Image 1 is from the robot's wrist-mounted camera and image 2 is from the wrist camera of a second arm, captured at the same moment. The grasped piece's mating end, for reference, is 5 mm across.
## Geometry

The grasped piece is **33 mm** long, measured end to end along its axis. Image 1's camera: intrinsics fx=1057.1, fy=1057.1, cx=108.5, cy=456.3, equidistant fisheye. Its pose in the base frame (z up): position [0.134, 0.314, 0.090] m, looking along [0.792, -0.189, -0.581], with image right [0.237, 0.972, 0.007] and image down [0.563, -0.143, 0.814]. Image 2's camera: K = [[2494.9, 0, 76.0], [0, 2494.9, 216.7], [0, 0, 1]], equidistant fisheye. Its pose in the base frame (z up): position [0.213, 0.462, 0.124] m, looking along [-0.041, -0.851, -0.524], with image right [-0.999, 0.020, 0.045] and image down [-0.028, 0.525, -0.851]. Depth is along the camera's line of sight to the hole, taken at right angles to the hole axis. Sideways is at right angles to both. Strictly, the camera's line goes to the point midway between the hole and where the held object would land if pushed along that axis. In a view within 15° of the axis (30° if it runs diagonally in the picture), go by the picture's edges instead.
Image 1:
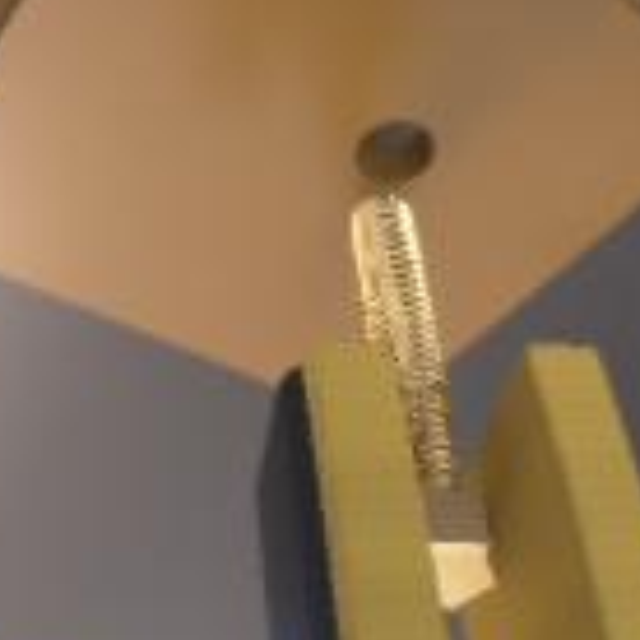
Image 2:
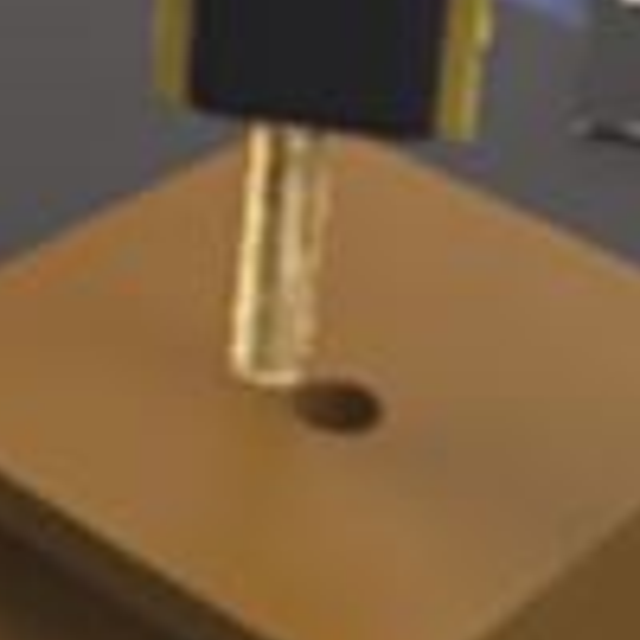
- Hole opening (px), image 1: (395, 152)
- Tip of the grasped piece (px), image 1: (380, 216)
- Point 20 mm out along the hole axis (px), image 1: (451, 341)
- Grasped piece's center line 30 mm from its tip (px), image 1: (431, 537)
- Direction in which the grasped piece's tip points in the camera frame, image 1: [0.05, -0.81, 0.58]
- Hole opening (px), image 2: (337, 406)
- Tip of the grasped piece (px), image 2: (269, 366)
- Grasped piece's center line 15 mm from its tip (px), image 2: (290, 172)
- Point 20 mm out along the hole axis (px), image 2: (368, 154)
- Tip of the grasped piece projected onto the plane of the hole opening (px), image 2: (266, 389)
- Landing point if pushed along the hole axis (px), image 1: (376, 200)
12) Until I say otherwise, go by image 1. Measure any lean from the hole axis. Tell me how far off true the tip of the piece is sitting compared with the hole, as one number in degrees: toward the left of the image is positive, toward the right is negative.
-3°
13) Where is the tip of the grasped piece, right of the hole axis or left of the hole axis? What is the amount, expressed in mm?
Left, 2.6 mm
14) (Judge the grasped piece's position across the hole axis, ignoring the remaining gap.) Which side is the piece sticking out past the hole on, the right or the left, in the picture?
left
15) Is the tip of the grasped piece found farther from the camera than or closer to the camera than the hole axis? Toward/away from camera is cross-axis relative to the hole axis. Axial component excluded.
Farther
